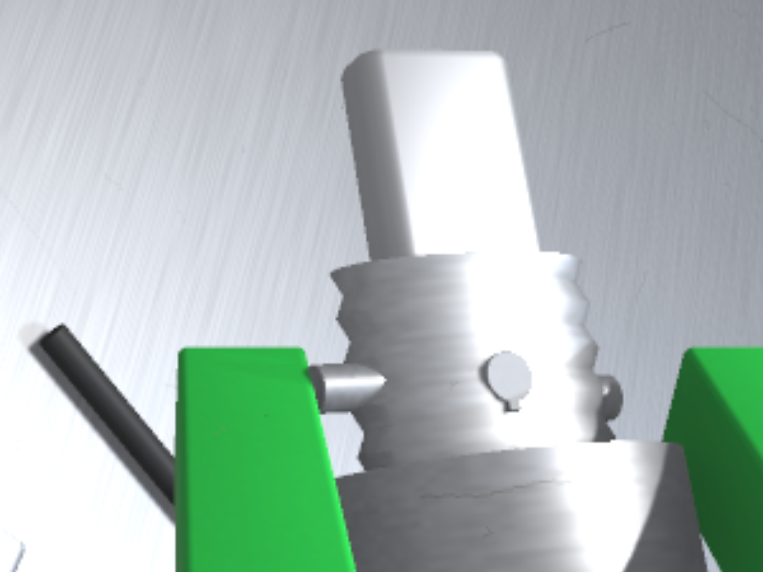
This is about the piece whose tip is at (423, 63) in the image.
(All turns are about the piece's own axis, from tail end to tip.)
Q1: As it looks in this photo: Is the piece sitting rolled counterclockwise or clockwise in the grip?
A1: clockwise

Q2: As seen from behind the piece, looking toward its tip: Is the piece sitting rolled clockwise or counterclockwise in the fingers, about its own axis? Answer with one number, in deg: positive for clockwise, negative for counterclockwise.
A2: +16.5

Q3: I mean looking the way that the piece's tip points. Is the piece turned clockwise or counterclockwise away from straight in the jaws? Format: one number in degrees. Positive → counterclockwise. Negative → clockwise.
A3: -16.5

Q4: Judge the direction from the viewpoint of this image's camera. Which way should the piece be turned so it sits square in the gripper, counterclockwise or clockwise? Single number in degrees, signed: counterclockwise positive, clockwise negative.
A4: +16.5

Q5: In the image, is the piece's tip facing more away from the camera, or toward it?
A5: away
